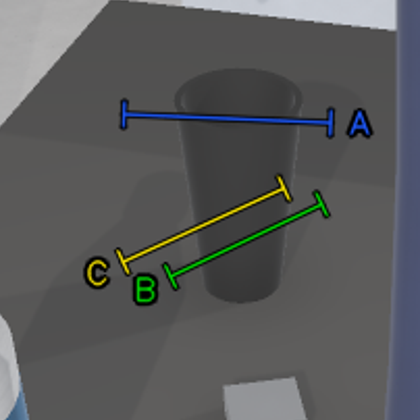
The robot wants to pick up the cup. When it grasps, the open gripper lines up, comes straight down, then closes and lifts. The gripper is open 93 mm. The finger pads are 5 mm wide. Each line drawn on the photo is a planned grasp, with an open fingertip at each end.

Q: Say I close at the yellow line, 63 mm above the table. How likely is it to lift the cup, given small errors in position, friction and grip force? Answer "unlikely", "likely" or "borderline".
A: unlikely
